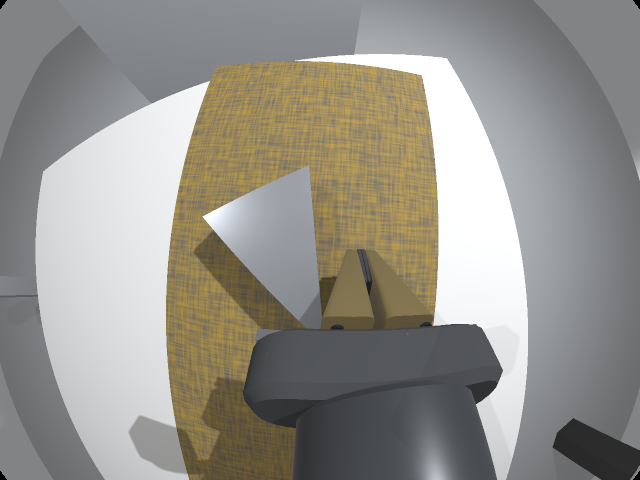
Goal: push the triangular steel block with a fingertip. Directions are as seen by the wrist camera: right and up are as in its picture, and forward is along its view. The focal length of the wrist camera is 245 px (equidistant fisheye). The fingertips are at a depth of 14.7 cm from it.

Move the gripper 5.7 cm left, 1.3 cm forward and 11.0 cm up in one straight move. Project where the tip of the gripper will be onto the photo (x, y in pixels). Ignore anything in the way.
[274, 107]

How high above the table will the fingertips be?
1.7 cm

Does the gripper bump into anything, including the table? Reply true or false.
true

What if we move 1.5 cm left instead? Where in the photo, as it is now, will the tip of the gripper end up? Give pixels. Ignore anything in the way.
[334, 260]

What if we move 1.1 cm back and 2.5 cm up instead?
[362, 218]

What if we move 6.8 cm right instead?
[456, 258]
